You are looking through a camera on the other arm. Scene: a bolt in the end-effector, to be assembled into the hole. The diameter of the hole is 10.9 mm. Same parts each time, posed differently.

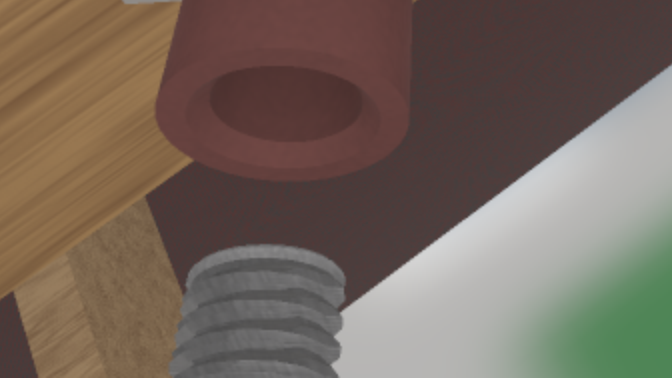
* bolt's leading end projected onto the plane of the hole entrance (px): (289, 120)

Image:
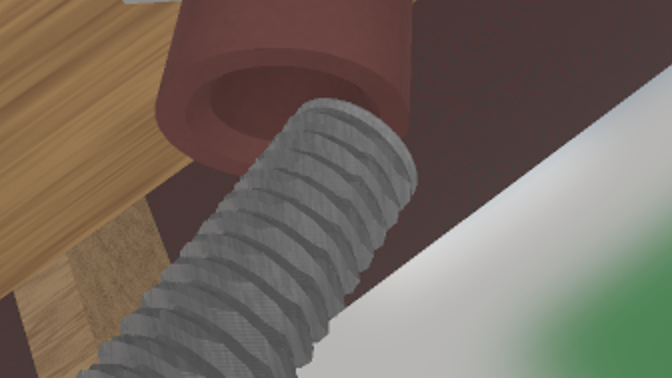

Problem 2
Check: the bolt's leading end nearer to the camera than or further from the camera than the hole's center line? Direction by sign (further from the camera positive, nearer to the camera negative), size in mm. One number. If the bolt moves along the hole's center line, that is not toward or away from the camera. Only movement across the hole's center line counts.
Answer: -3
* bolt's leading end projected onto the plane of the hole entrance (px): (360, 101)

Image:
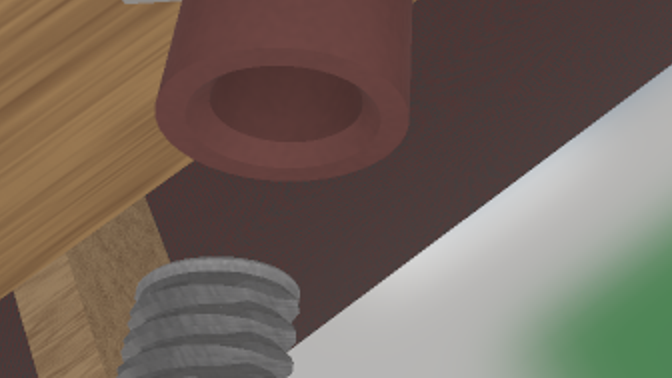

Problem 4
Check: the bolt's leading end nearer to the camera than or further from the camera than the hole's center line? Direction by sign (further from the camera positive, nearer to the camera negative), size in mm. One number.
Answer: 0
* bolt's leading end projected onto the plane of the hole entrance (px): (250, 114)

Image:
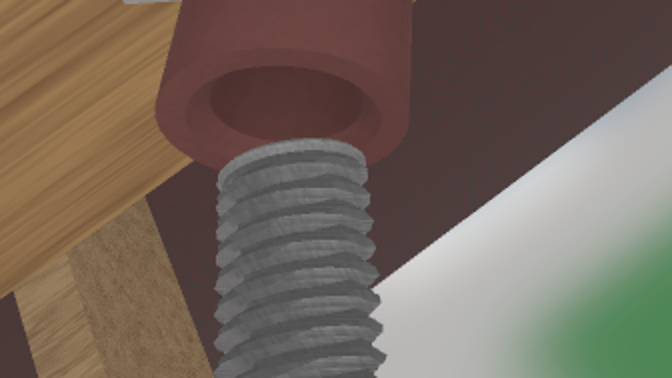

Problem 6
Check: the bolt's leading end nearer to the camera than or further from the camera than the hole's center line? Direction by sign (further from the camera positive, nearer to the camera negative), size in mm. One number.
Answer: -2
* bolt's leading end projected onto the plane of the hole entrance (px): (300, 108)

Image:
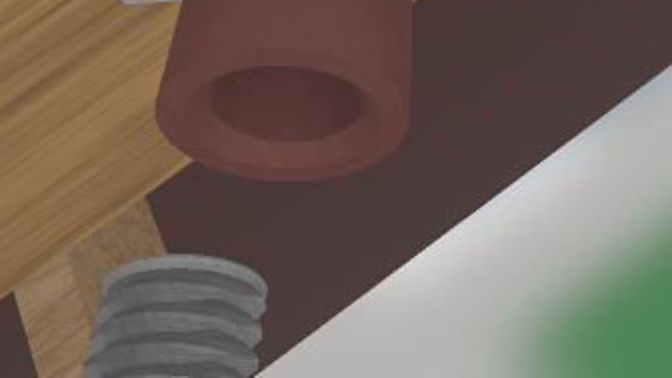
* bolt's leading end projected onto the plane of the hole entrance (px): (221, 117)

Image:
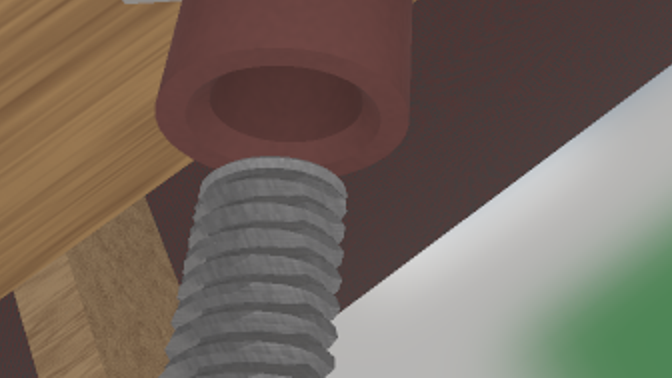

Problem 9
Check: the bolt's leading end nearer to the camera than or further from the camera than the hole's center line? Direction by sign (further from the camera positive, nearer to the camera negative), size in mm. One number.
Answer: 0
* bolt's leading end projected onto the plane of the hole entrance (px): (284, 120)
